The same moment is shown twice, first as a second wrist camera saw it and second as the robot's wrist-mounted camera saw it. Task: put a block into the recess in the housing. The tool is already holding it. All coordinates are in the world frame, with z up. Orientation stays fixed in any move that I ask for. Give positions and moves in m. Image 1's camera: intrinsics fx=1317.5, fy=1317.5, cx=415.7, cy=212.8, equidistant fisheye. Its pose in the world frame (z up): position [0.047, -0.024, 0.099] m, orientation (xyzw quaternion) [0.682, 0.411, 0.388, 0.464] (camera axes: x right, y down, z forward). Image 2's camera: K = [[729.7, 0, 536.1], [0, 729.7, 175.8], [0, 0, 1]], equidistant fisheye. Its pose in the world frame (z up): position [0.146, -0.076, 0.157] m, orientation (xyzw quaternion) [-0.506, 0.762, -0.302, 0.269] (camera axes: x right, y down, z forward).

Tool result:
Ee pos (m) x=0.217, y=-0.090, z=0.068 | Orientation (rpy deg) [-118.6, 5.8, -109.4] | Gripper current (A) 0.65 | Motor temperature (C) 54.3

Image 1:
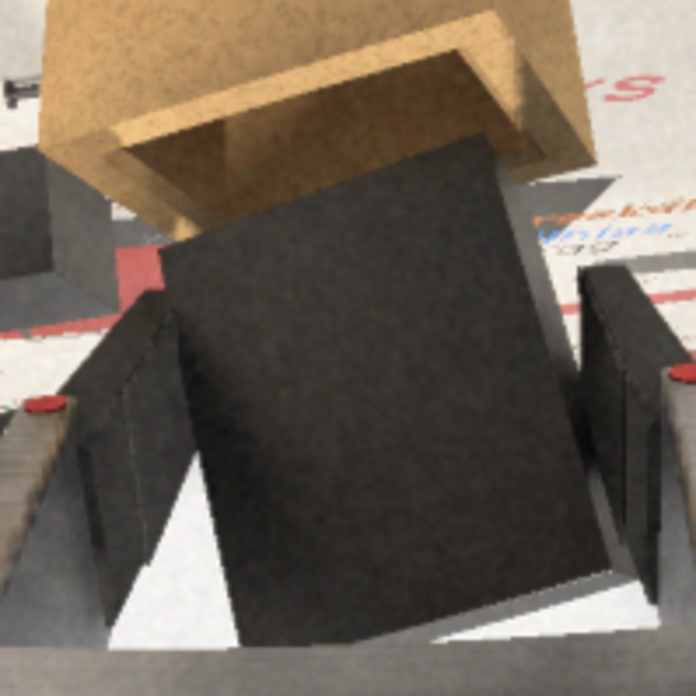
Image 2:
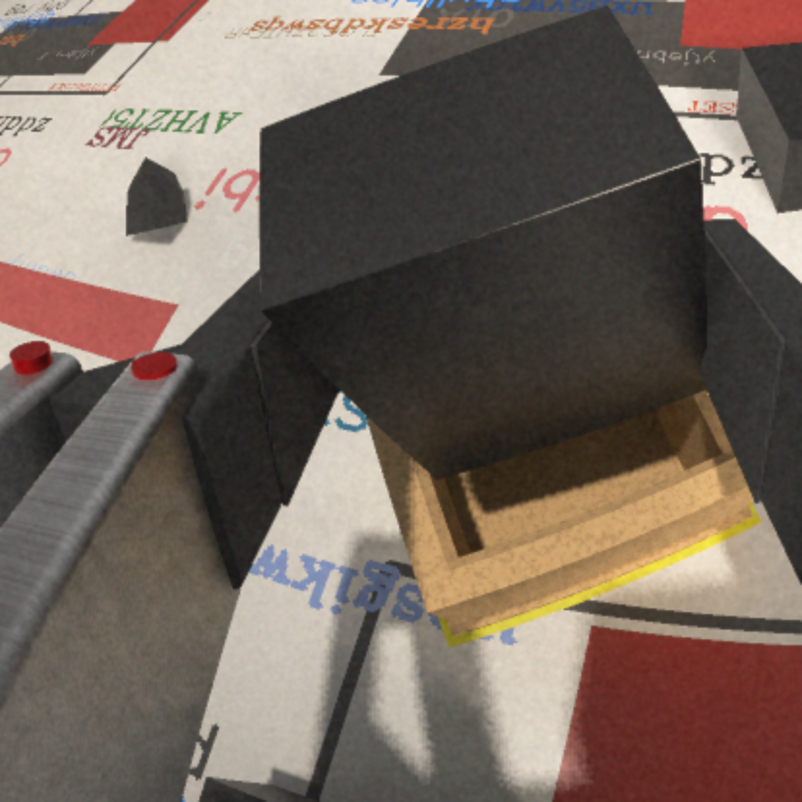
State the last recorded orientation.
[-118.6, 5.8, -109.4]
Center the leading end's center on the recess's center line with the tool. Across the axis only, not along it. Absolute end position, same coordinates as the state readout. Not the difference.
x=0.207, y=-0.088, z=0.066
